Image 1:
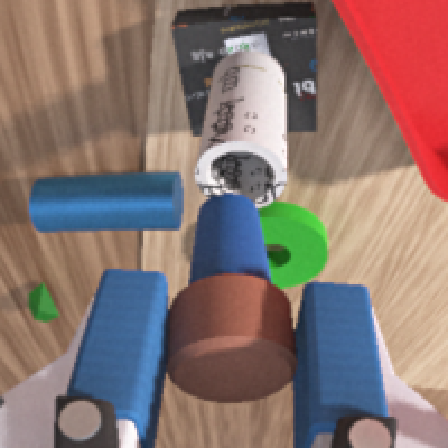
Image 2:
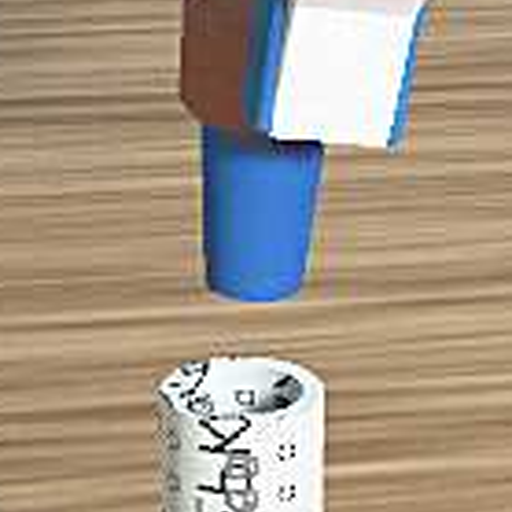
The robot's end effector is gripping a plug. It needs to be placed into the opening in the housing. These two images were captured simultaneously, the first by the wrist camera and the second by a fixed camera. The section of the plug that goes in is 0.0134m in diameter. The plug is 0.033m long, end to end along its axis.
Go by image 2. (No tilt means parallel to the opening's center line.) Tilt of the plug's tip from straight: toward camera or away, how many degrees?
Away, 4°
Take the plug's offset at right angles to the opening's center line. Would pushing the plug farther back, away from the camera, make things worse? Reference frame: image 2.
Yes
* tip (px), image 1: (228, 215)
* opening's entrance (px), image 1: (240, 177)
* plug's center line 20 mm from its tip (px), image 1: (230, 304)
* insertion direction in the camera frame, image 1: [0.04, -0.84, 0.54]
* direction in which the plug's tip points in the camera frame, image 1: [-0.04, -0.82, 0.57]
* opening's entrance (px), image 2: (242, 389)
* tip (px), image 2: (253, 279)
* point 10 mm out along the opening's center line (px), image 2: (243, 307)
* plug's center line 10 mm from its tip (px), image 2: (259, 197)
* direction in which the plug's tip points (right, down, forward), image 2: [-0.07, 0.87, 0.49]
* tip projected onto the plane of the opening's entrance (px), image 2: (252, 382)
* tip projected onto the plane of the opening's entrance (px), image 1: (232, 171)
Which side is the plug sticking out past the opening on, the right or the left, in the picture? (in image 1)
left
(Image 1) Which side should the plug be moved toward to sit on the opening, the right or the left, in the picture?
right
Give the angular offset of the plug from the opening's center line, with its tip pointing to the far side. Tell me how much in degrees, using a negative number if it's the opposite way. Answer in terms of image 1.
2
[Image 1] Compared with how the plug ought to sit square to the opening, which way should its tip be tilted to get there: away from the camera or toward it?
Toward it
